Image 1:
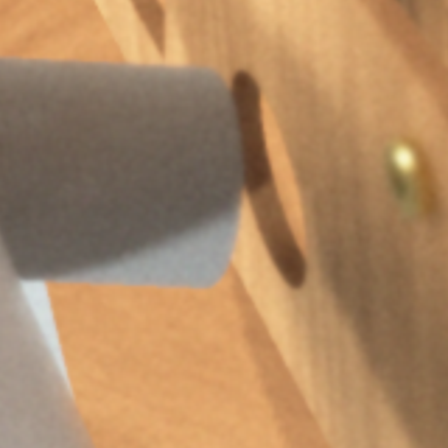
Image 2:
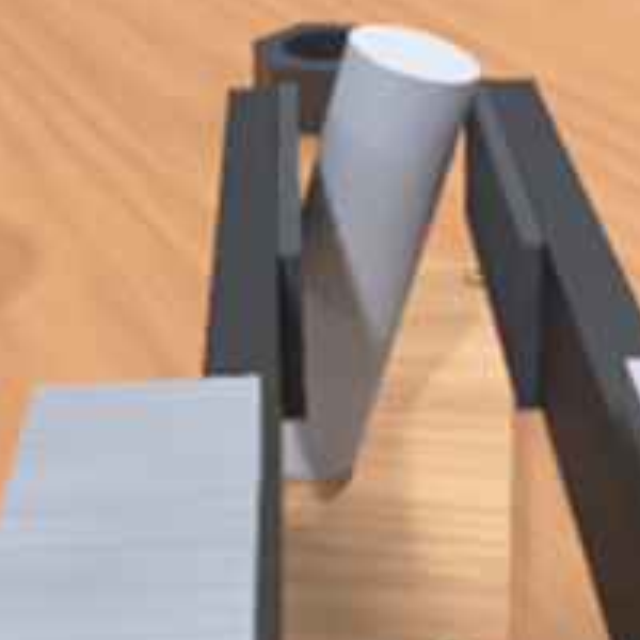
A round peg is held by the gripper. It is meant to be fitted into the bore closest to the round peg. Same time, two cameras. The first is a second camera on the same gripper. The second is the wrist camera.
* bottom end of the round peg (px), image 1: [204, 176]
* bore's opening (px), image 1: [267, 178]
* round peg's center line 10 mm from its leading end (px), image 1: [64, 170]
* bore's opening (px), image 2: [292, 467]
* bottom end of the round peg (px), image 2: [299, 436]
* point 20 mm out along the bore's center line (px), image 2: [287, 326]
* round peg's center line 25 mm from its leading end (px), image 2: [352, 262]
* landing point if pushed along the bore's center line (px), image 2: [300, 465]
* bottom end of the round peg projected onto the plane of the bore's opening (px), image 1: [264, 164]
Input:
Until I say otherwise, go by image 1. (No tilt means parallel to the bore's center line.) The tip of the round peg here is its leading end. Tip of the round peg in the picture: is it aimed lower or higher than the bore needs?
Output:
lower
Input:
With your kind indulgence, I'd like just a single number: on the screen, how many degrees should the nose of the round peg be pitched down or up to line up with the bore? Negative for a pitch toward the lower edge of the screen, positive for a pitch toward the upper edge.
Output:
+14°
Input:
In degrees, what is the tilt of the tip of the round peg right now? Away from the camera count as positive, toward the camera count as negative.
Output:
+8°
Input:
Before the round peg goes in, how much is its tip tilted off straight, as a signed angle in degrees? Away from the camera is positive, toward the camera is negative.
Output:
+8°
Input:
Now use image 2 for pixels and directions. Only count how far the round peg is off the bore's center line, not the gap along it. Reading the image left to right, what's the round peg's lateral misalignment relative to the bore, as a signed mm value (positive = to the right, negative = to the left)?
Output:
+1.0 mm
